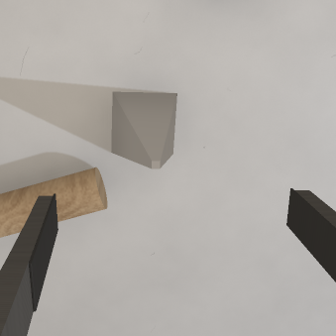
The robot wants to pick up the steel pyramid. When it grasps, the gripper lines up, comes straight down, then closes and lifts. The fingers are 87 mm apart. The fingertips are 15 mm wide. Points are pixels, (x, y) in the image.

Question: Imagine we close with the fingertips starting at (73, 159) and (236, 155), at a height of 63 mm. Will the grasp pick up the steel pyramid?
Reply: Yes.
